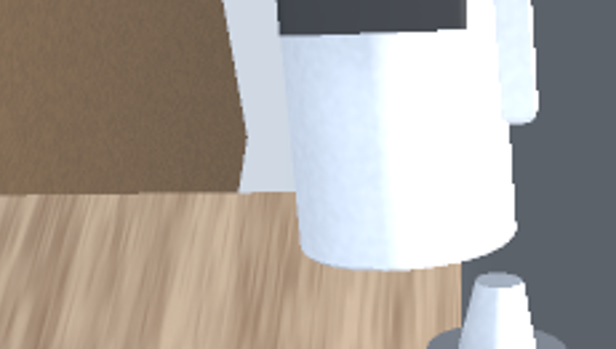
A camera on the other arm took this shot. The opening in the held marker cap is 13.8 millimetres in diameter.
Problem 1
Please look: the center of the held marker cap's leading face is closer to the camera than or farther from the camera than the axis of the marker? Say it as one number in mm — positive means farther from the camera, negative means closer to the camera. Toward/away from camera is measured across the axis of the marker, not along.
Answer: -2.8
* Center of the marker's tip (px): x=499, y=280
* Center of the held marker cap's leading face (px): x=408, y=239
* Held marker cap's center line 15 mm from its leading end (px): x=393, y=52
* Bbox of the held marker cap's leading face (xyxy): [301, 210, 515, 272]
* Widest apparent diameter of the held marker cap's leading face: 215 px
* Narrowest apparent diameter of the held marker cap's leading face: 59 px
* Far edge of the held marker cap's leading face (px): x=412, y=211
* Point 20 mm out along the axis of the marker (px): x=506, y=39
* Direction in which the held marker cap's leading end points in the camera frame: [0.07, 0.98, 0.18]
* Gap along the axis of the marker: 4.2 mm
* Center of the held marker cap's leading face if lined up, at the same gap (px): x=500, y=231
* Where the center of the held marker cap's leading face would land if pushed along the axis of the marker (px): x=407, y=289
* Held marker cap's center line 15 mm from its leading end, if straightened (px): x=412, y=52
